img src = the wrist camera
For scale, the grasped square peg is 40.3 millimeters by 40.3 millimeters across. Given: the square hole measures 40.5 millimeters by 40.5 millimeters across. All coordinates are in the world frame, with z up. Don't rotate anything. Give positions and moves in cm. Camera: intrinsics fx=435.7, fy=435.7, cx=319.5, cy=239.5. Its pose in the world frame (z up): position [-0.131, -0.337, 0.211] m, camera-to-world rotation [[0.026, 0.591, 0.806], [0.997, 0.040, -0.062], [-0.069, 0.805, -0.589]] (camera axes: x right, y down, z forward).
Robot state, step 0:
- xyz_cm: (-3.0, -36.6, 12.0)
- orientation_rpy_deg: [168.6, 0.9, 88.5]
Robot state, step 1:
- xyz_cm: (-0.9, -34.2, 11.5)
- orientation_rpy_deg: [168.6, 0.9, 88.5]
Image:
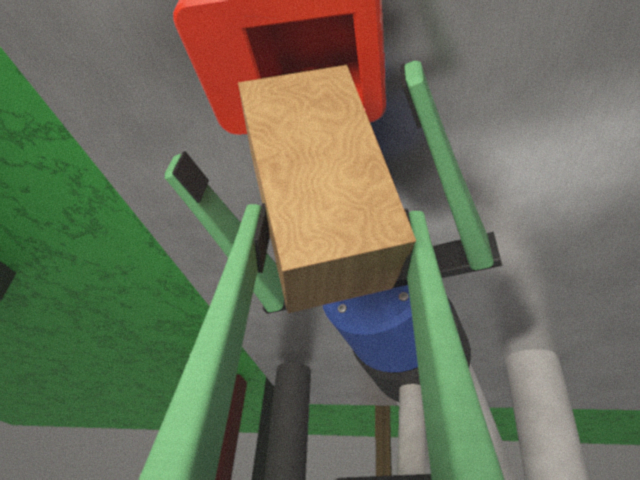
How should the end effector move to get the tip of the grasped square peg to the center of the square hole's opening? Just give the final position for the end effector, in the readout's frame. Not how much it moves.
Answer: (-2.0, -33.7, 10.3)
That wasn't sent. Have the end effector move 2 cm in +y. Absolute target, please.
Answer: (-0.9, -32.2, 11.5)
